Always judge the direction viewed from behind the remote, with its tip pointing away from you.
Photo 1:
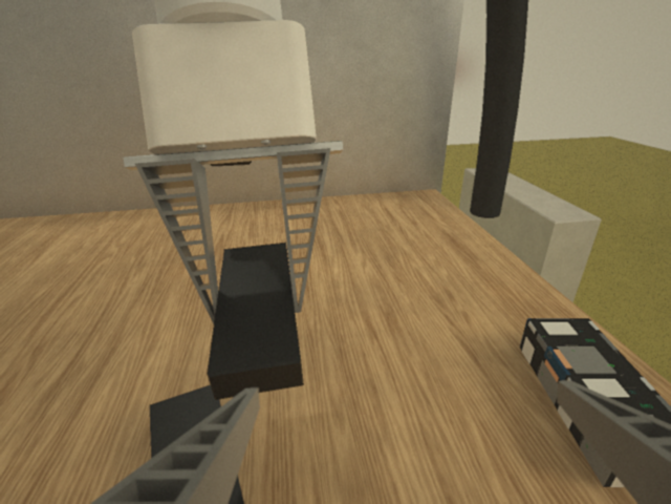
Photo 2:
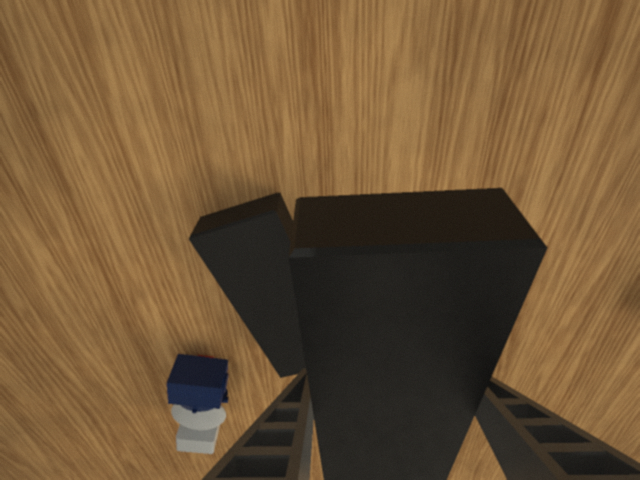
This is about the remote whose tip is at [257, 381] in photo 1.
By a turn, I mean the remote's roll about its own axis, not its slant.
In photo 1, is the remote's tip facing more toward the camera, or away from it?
Toward

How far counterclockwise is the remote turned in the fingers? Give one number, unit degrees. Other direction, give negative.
0
